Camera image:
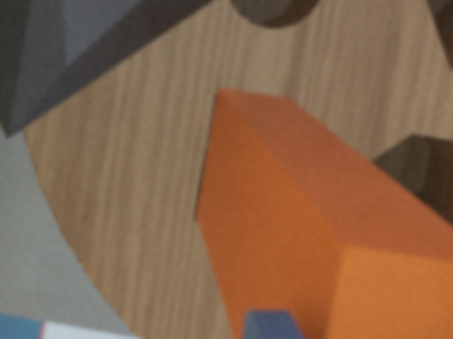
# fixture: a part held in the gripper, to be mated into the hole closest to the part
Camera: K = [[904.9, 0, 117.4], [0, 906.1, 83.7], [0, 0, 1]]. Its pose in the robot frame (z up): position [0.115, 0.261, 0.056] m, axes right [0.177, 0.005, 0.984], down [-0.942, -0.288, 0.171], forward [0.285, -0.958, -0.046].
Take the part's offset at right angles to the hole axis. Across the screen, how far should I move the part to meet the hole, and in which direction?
1.3 mm to the right

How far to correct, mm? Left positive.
-1.3 mm

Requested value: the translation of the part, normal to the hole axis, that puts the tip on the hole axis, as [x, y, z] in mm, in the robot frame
[-4.7, -2.0, 2.2]

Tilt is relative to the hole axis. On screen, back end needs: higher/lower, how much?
Higher, 2.3°

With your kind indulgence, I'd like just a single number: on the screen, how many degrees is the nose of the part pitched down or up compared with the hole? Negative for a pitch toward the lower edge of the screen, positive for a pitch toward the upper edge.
+2.3°

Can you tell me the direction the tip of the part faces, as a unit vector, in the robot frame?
[0.41, -0.91, -0.07]

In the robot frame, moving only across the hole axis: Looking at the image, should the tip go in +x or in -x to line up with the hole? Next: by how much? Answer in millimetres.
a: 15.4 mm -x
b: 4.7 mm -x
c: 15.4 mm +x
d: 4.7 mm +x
b

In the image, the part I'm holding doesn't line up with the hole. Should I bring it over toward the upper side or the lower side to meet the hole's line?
lower

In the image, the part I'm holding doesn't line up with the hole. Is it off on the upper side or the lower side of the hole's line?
upper

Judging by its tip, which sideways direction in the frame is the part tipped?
Left

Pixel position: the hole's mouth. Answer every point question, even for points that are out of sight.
(241, 164)

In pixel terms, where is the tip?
(242, 157)

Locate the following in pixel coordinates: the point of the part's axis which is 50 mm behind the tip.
(292, 235)

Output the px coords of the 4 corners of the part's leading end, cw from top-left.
(218, 87), (290, 98), (266, 226), (196, 216)

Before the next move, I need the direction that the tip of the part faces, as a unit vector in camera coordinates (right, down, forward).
[0.00, -0.14, 0.99]

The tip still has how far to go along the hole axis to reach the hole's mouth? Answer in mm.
Unclear when looking along the axis: probably 14 to 35 mm. A side view would settle it.

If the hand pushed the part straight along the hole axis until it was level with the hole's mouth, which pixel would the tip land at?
(235, 139)

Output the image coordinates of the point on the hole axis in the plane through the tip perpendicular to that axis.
(249, 185)

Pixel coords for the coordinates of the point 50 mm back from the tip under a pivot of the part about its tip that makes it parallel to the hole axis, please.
(269, 221)

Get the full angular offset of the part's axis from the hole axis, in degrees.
4.3 degrees
